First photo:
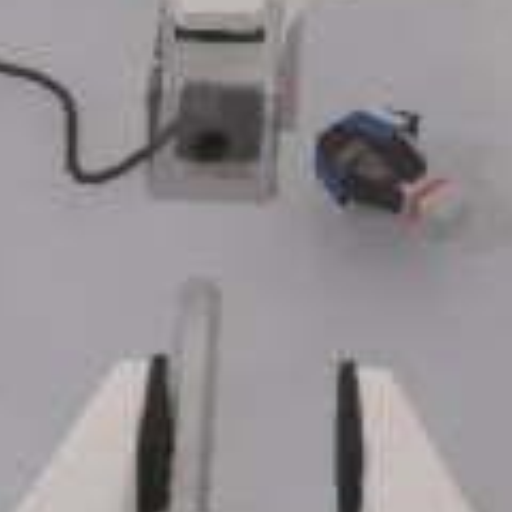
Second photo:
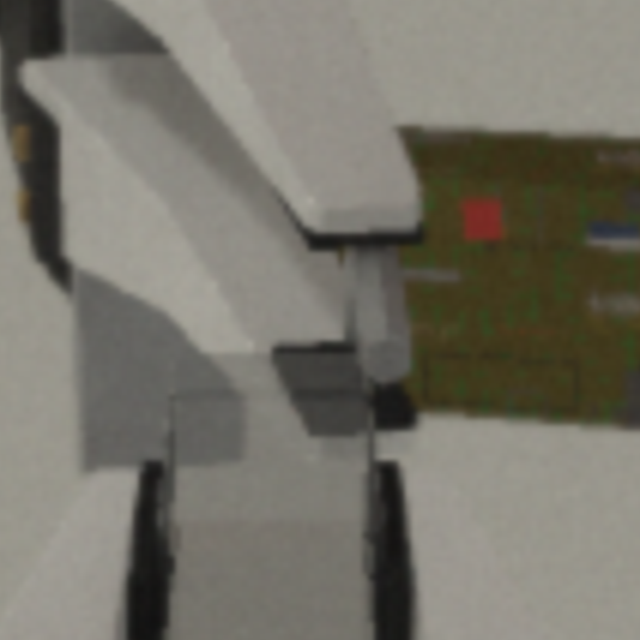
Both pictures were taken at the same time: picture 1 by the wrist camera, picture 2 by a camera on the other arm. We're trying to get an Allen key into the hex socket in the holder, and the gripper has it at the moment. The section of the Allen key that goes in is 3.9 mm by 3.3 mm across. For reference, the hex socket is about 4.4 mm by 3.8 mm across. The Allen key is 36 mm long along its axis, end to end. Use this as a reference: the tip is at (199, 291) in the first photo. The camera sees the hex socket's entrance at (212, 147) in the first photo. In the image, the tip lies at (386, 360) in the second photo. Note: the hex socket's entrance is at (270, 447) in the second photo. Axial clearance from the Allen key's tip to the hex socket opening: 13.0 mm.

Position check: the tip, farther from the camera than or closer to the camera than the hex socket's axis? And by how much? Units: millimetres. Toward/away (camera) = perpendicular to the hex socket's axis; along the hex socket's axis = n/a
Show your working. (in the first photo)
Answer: The first photo: tip at (199, 291), hex socket at (212, 147)
The second photo: tip at (386, 360), hex socket at (270, 447)
Let g be the gap along the axis, d the offset away from the first photo's camera, and s the offset to the right in the first photo
s ≈ 0.0 mm
In the first photo it looks 13.1 mm out along the axis: 0.48 g + 0.88 d = 13.1
In the second photo it looks 7.8 mm across the axis (right is positive): 1.0 d + 0.06 s = 7.8
Solving: g = 13.0 mm, d = 7.8 mm
Answer: 7.8 mm farther
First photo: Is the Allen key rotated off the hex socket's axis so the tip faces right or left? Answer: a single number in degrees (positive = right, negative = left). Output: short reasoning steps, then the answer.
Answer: Tip at (199, 291)
20 mm back along its center line: (189, 427)
If it were straight, that would be at (188, 427)
The difference has a component of 1.5 px right
At about 12.41 px/mm, that's 1.5 / 12.41 = 0.1 mm
Its back end leans asin(0.1 / 20) = 0° that way
Answer: 0
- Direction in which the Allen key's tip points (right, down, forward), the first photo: [0.02, -0.52, 0.85]
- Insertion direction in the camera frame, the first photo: [0.02, -0.52, 0.85]
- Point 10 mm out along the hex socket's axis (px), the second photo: (270, 384)
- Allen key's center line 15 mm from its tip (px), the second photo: (377, 283)
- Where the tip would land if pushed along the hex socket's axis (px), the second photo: (396, 439)
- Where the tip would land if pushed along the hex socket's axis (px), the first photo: (206, 218)
